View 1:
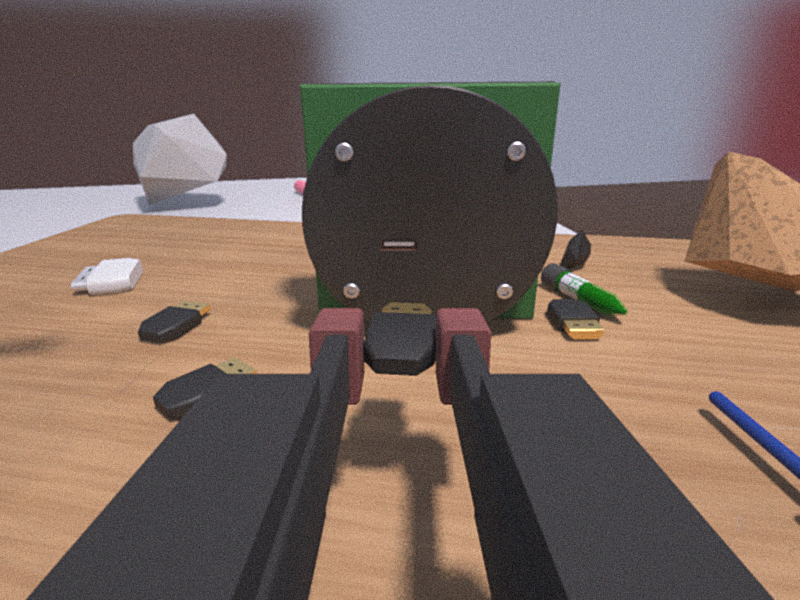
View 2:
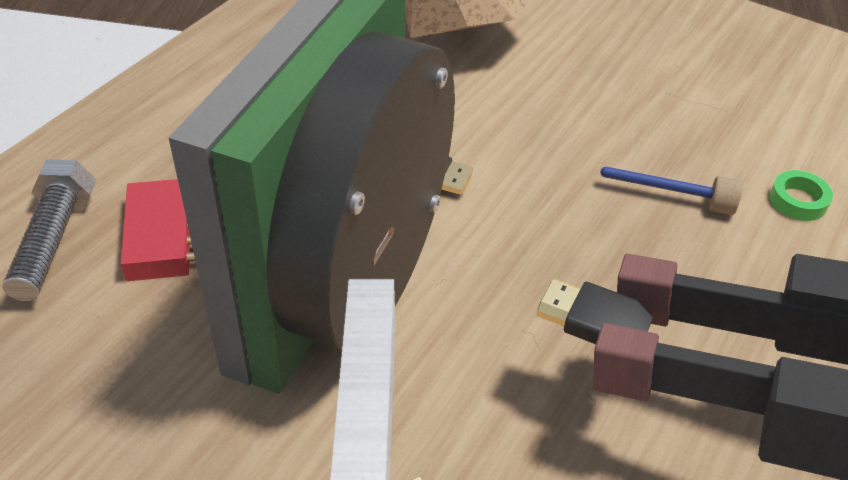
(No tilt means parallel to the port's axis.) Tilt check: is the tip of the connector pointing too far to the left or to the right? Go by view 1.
right
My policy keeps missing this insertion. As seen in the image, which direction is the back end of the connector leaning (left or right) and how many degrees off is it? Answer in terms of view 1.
Left, 4 degrees
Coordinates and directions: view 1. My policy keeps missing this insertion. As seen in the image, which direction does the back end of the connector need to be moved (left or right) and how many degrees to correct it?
Right, 4 degrees
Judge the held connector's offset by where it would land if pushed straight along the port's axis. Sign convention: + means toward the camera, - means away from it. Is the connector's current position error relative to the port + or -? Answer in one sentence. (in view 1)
The error is -.
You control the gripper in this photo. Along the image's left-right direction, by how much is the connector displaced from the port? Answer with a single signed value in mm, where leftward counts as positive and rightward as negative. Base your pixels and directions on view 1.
-3.9 mm
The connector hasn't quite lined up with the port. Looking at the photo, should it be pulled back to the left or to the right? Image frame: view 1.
It should be pulled back to the left.
